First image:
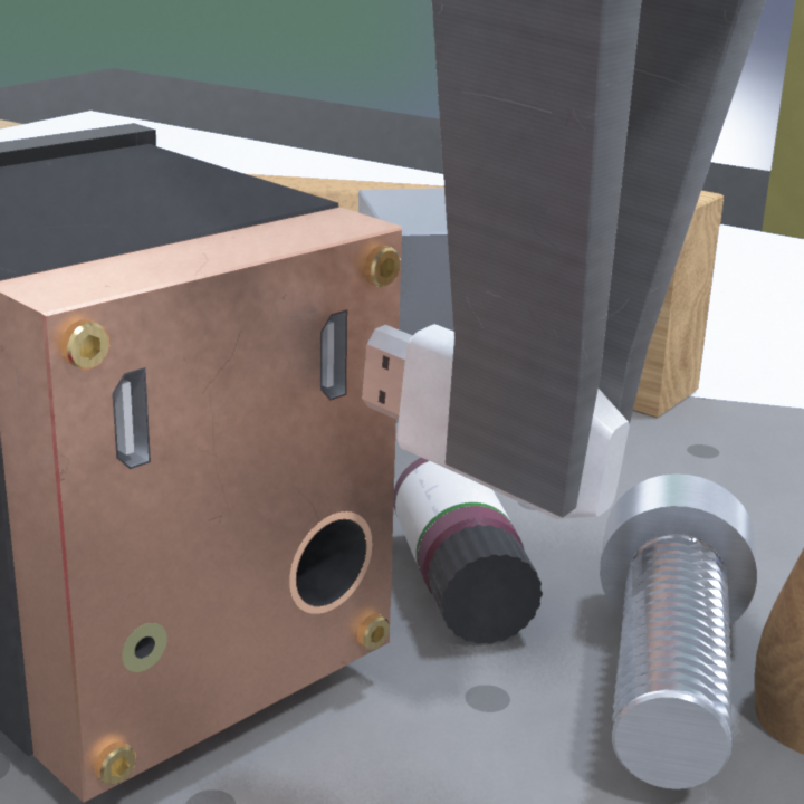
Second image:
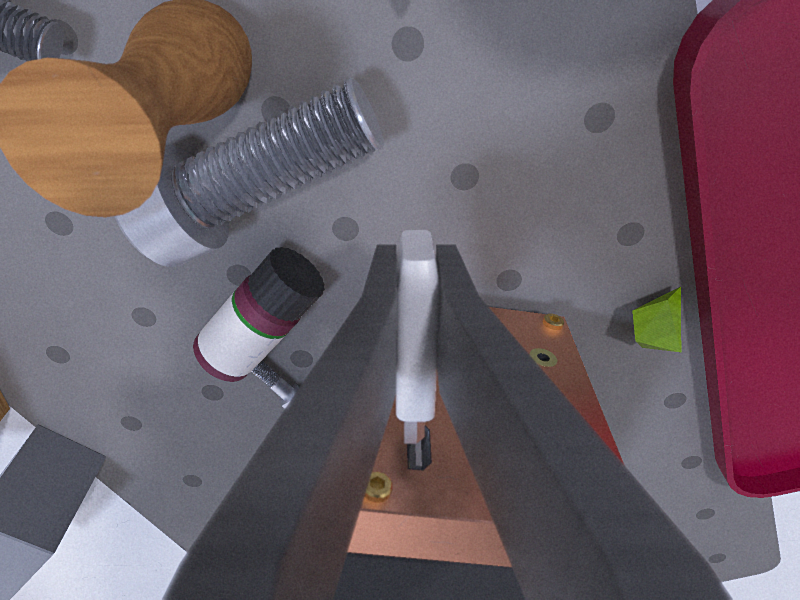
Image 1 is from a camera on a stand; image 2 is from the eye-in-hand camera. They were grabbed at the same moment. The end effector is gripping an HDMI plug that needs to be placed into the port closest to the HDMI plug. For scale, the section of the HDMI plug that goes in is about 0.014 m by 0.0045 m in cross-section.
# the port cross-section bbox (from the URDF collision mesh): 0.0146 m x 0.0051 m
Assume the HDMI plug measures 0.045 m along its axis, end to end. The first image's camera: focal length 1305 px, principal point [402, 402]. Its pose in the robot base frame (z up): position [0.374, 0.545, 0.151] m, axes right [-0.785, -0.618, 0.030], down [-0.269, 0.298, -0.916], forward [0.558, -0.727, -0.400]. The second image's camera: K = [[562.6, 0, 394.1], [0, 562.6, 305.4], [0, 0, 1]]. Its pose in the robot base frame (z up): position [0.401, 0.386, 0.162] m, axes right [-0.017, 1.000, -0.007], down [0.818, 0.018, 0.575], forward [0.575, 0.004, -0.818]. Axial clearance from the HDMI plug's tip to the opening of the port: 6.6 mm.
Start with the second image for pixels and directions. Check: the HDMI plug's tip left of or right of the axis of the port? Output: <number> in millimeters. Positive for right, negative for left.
-2.4
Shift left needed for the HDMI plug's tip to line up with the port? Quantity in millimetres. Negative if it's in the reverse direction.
-2.4
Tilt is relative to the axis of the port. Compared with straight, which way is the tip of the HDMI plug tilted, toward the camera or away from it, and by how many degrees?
Toward the camera, 3°
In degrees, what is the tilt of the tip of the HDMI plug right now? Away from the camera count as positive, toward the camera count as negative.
-3°
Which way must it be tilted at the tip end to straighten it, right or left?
left
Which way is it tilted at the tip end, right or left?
right
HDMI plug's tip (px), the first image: [371, 367]
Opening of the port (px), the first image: [333, 356]
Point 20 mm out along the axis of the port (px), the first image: [419, 393]
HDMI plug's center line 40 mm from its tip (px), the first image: [583, 457]
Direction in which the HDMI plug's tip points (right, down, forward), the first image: [-0.79, -0.35, 0.51]
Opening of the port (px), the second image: [418, 444]
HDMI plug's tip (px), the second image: [413, 423]
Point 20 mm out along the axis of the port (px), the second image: [434, 383]
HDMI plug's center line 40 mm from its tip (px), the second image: [417, 267]
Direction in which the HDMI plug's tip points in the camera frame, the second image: [0.00, 0.87, 0.50]
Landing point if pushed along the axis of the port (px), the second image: [408, 442]
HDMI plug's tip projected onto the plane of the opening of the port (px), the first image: [344, 355]
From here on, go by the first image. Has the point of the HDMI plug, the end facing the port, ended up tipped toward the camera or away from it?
Toward the camera
